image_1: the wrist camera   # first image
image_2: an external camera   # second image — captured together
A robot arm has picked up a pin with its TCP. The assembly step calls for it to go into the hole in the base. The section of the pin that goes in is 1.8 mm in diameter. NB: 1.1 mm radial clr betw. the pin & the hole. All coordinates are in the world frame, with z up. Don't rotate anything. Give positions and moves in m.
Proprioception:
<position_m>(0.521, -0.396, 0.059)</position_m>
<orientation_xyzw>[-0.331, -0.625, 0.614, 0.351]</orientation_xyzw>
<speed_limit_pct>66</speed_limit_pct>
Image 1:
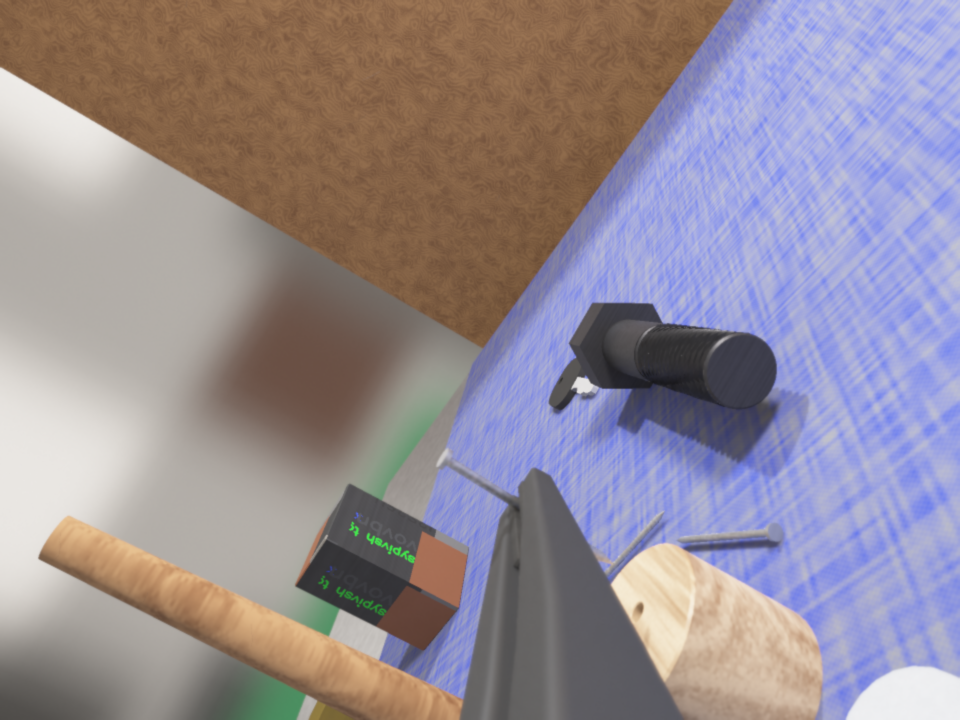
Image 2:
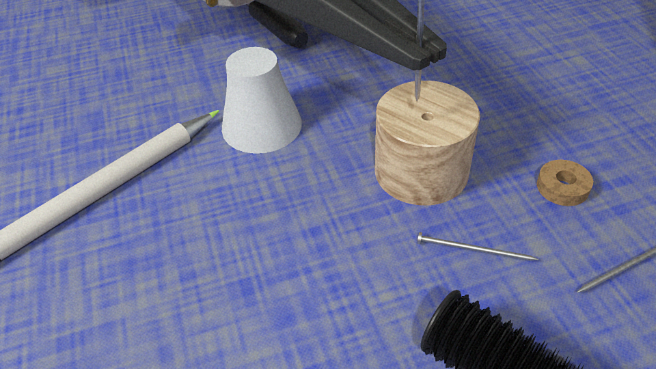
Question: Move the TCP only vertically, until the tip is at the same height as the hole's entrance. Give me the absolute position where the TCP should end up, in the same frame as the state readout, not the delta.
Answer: (0.521, -0.396, 0.049)
